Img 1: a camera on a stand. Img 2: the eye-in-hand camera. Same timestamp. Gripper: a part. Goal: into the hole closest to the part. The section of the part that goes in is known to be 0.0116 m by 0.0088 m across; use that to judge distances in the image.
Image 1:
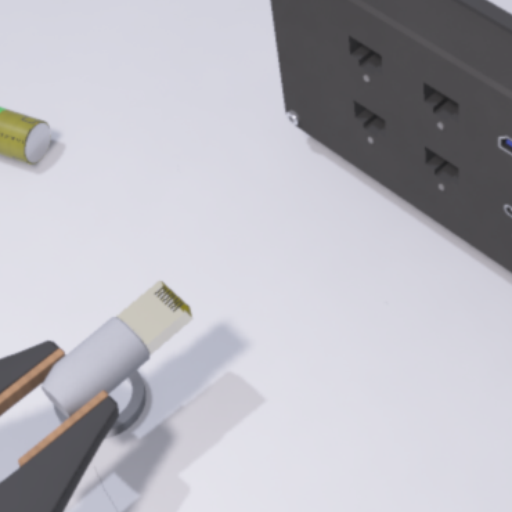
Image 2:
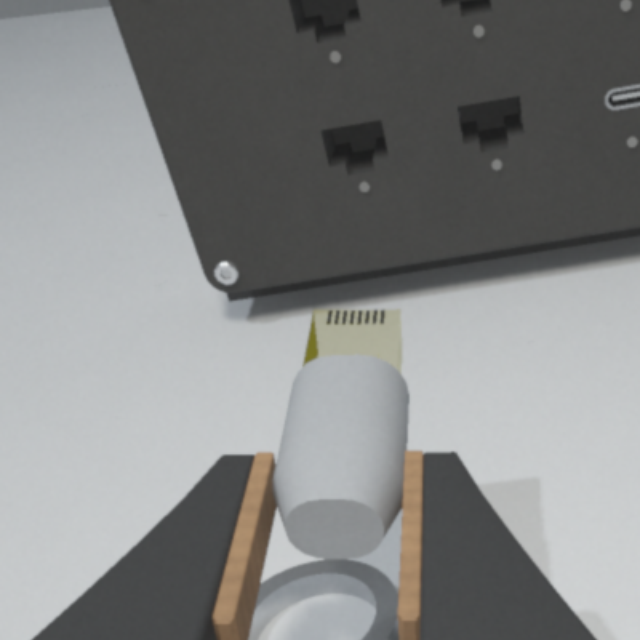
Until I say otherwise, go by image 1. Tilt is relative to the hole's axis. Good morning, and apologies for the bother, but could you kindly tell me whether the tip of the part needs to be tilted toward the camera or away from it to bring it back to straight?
Away
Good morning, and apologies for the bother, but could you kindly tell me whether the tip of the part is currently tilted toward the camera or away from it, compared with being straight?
Toward
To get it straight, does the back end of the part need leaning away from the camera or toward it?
Toward the camera
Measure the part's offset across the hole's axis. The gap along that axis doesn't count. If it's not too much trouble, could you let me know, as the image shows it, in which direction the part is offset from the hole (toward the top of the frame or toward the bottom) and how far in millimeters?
Toward the bottom of the frame, 5.7 mm
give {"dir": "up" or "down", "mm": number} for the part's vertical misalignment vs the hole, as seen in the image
{"dir": "down", "mm": 5.7}
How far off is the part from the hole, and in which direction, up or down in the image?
5.7 mm down
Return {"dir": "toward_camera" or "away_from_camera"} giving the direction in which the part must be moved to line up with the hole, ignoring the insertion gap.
{"dir": "away_from_camera"}
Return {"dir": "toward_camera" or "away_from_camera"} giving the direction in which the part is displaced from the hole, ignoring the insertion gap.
{"dir": "toward_camera"}
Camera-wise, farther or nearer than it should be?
Nearer
